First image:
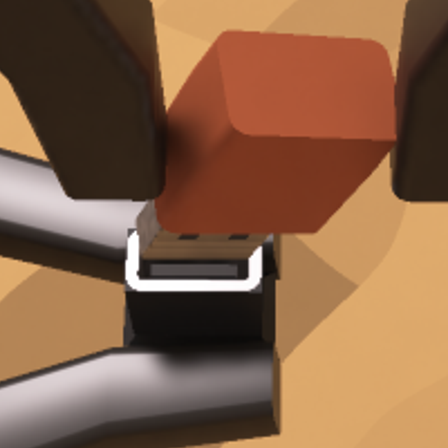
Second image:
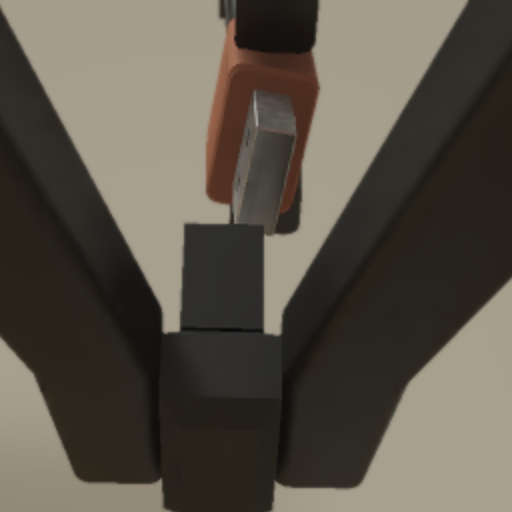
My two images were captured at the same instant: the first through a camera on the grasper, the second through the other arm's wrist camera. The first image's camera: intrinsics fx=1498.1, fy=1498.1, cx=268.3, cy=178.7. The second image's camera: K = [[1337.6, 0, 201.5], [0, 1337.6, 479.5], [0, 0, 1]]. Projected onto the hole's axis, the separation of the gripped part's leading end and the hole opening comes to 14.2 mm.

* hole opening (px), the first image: (193,259)
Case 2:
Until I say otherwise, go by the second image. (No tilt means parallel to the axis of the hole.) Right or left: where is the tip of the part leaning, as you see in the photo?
right
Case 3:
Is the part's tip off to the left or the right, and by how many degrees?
The right, 2°
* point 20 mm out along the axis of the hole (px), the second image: (226,140)
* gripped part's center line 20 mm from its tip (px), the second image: (259,118)
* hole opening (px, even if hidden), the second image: (223,277)
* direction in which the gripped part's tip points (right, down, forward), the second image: [0.00, 0.57, -0.82]
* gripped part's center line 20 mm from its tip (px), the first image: (263,147)
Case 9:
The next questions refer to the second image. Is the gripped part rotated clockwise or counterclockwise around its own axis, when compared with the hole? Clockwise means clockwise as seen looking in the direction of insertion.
counterclockwise
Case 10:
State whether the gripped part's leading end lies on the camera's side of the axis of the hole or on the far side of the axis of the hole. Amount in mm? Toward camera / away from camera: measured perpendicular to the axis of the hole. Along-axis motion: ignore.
1 mm to the far side
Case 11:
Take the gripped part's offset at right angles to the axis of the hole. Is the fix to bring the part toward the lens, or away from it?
Toward the lens, 1 mm.
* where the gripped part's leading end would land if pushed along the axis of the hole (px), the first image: (199,294)
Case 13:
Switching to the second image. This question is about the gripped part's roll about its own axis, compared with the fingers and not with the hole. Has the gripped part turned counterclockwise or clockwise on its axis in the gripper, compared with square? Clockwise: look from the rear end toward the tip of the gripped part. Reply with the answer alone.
counterclockwise
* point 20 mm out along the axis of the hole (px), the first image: (184,175)
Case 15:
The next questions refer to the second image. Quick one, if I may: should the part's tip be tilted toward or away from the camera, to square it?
Away
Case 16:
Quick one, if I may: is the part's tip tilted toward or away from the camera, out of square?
Toward
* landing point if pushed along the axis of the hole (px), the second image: (265,283)
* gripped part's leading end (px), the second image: (265,183)
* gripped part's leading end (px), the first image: (192,239)
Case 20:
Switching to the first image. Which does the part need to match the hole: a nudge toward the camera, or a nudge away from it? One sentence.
It needs a nudge away from the camera.
